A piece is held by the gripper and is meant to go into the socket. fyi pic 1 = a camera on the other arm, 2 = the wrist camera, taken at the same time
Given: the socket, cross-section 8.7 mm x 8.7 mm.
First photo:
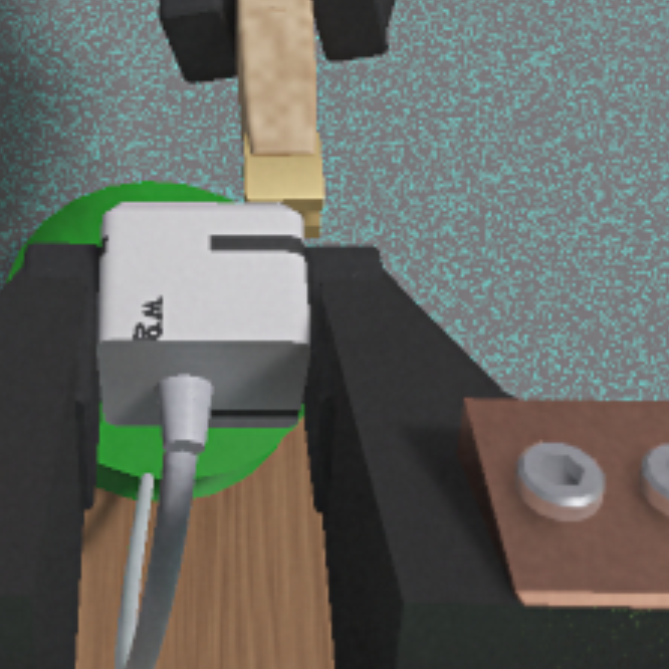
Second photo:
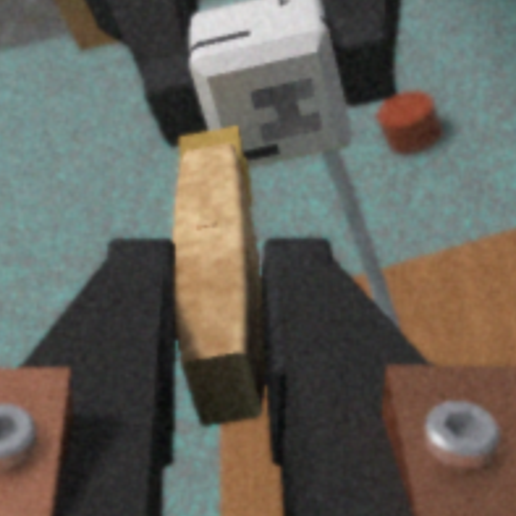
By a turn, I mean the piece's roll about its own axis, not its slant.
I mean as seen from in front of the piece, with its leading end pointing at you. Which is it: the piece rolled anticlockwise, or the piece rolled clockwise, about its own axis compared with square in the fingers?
clockwise
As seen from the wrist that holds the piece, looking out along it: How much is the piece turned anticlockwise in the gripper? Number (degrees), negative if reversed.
+13
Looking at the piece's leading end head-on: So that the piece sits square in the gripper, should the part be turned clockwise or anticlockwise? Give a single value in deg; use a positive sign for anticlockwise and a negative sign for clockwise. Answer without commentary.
+13
